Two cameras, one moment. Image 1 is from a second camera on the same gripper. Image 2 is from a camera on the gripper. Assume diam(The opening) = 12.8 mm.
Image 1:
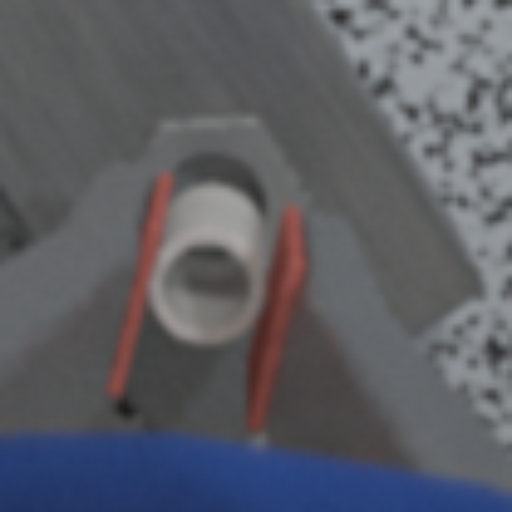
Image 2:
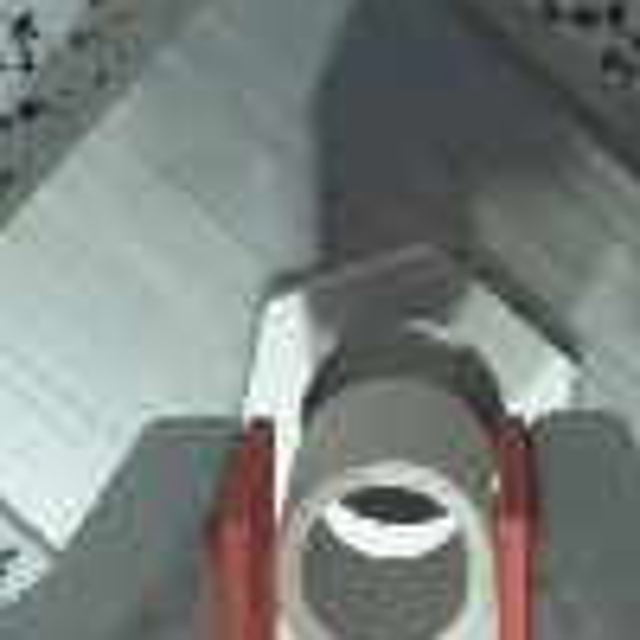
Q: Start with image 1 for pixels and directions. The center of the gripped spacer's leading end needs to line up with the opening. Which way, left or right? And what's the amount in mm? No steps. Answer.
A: 0 mm

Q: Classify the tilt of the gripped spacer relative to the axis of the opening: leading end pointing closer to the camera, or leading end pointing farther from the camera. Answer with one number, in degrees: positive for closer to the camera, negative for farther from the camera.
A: 0

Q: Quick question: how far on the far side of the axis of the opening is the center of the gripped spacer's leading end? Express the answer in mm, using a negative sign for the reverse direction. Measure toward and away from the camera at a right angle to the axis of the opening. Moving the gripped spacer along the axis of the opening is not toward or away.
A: 0

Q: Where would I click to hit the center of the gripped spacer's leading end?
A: (211, 238)

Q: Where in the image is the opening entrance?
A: (212, 205)

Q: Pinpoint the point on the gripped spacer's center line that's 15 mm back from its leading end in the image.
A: (206, 286)

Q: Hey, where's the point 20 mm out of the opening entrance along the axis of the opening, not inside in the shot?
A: (206, 261)

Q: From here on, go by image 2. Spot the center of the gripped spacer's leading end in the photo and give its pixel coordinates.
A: (393, 480)

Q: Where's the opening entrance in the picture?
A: (402, 423)

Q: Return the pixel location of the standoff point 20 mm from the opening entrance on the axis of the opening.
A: (394, 527)

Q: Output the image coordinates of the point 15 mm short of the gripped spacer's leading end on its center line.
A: (385, 568)

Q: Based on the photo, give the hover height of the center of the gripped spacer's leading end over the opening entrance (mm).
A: 12 mm

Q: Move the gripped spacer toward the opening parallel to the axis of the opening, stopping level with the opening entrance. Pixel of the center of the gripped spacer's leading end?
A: (398, 421)

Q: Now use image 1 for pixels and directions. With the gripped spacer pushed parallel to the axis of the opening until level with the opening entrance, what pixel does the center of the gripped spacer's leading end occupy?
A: (214, 206)
